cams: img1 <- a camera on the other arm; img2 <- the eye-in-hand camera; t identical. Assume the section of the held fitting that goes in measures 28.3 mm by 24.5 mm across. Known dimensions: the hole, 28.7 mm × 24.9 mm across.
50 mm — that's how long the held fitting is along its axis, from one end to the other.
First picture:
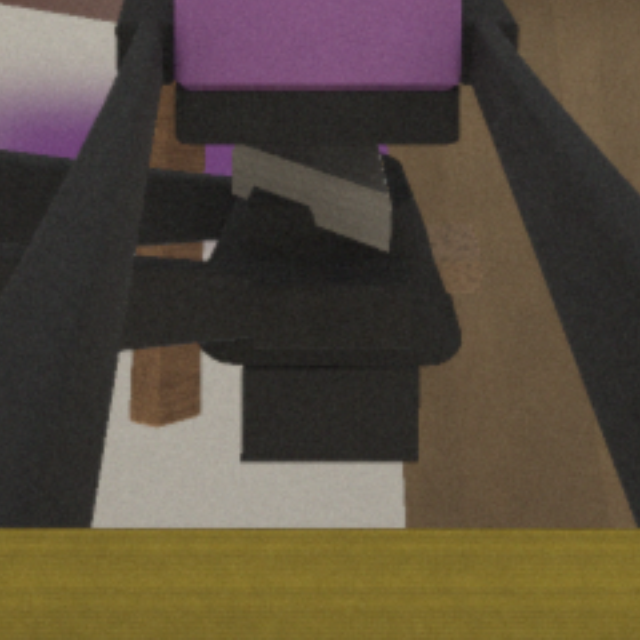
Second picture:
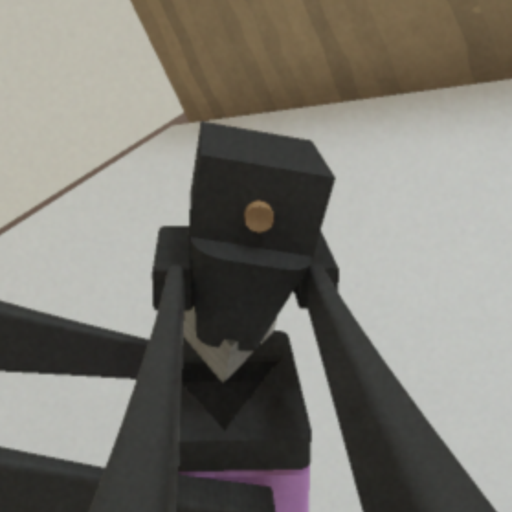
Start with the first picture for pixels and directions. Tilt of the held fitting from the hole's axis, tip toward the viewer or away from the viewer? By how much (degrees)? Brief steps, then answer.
Tip at (330, 143)
50 mm back along its center line: (323, 389)
If it were straight, that would be at (329, 430)
The difference has a component of 36.6 px away from the viewer
At about 3.96 px/mm, that's 36.6 / 3.96 = 9.2 mm
Its rear end leans asin(9.2 / 50) = 11° that way, so its tip points toward the viewer
Answer: toward, 11°
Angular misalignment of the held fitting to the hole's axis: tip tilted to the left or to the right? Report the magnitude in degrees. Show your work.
Tip at (330, 143)
50 mm back along its center line: (323, 389)
If it were straight, that would be at (329, 430)
The difference has a component of 5.2 px to the left
At about 5.76 px/mm, that's 5.2 / 5.76 = 0.9 mm
Its rear end leans asin(0.9 / 50) = 1° that way, so its tip points to the right
Answer: right, 1°
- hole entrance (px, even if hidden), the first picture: (310, 98)
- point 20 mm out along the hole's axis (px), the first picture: (310, 215)
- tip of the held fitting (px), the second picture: (220, 343)
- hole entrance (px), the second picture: (222, 378)
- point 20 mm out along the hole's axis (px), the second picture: (222, 303)
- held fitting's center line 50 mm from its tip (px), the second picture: (261, 148)
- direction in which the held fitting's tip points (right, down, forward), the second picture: [-0.18, 0.95, 0.24]
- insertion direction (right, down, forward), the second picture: [0.00, 0.97, 0.24]
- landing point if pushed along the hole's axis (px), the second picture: (220, 370)
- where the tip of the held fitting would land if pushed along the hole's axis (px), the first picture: (330, 98)
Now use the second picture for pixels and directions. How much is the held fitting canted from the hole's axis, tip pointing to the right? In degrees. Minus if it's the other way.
-11
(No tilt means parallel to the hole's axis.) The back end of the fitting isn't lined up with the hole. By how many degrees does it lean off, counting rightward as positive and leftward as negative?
+11°
